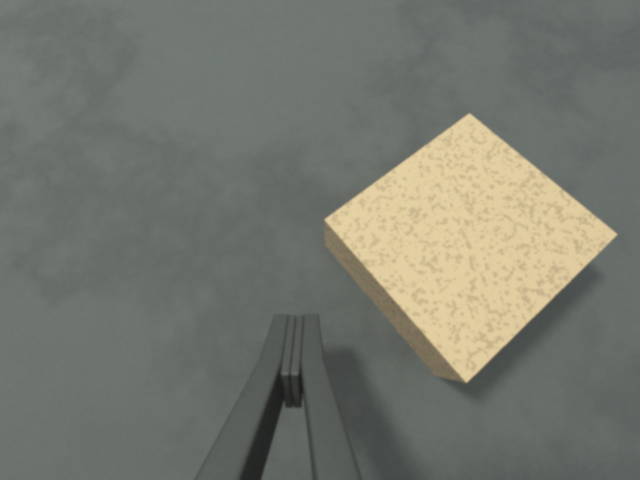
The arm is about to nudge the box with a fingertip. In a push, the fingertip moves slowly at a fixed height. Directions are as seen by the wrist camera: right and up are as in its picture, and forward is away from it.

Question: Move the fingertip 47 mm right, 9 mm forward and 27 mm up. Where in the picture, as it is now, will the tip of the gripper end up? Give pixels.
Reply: (423, 254)

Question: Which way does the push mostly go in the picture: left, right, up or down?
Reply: right

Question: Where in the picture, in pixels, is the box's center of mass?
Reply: (453, 240)

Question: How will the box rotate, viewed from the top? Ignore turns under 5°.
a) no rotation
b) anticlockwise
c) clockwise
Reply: a
